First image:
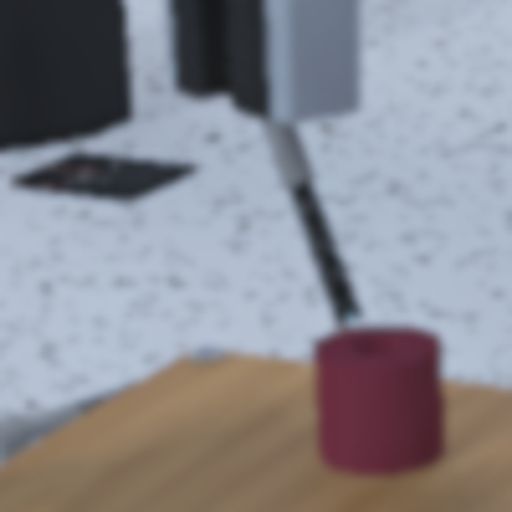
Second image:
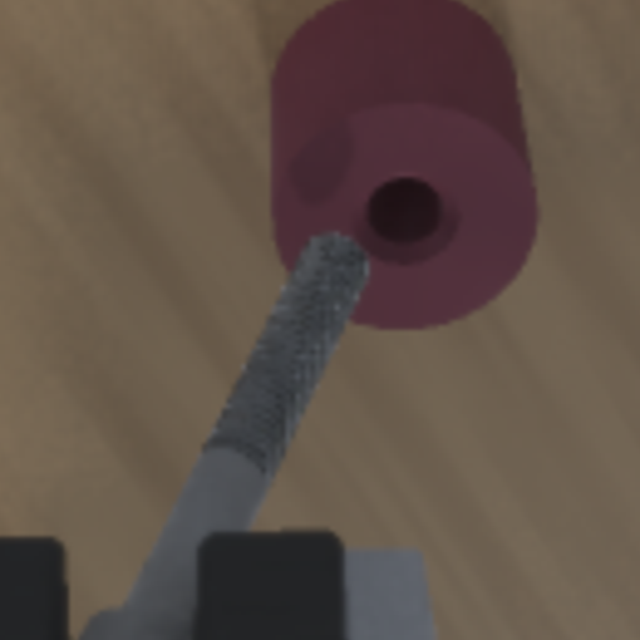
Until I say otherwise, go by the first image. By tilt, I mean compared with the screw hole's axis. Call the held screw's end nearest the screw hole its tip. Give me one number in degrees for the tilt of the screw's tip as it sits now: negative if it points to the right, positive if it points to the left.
-17.1°
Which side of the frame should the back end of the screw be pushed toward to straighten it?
Right
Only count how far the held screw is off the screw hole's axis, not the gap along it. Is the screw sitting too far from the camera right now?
Yes
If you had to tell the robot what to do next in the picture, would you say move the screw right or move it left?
I'd say move it right.
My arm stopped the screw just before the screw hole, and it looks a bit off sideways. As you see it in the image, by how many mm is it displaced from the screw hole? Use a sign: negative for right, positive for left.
+3.0 mm
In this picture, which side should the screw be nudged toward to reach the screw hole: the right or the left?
It should be nudged toward the right.
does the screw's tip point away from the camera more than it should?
no
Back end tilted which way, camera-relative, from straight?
Away from the camera.
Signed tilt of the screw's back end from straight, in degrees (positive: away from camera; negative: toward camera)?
+13.1°
